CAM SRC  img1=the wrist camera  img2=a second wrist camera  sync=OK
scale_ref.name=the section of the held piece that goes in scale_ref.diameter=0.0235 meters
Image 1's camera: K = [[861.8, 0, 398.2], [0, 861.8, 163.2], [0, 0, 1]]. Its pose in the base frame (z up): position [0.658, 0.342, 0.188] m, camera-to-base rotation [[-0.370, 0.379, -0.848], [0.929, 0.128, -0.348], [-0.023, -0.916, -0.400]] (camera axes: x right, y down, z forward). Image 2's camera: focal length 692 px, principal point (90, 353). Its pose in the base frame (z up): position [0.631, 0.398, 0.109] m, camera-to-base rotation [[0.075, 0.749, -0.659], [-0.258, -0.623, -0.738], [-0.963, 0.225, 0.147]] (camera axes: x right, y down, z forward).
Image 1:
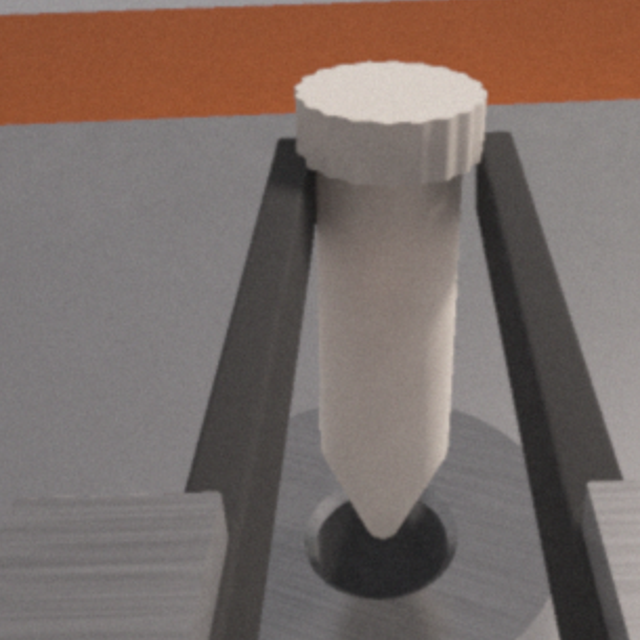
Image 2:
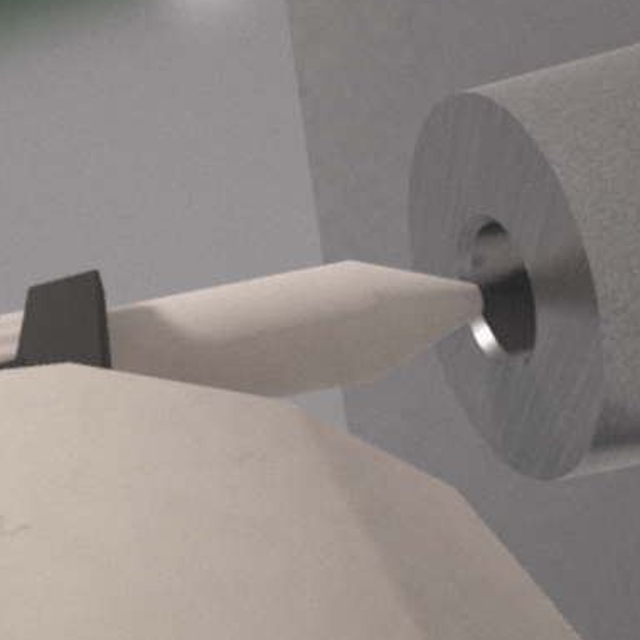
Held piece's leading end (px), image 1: (382, 525)
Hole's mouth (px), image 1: (381, 534)
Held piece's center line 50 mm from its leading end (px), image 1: (386, 307)
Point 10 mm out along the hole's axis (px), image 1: (379, 495)
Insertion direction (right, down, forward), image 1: [0.02, 0.92, 0.40]
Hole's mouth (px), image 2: (492, 293)
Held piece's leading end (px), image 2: (475, 299)
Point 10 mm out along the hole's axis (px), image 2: (437, 305)
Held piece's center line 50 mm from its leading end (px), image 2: (209, 349)
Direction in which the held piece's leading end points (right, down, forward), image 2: [0.97, -0.19, -0.13]
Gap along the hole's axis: 3.9 mm
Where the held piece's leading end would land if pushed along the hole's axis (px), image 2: (496, 294)
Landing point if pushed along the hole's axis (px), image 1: (383, 540)

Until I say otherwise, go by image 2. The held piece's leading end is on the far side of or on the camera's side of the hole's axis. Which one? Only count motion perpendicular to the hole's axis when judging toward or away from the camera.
Camera's side

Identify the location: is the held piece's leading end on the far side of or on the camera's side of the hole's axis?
Camera's side

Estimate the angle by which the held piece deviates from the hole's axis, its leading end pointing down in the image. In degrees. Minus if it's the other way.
2

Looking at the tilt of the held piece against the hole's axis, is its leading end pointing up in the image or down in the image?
Down

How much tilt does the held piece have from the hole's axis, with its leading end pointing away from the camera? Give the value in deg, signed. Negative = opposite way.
1
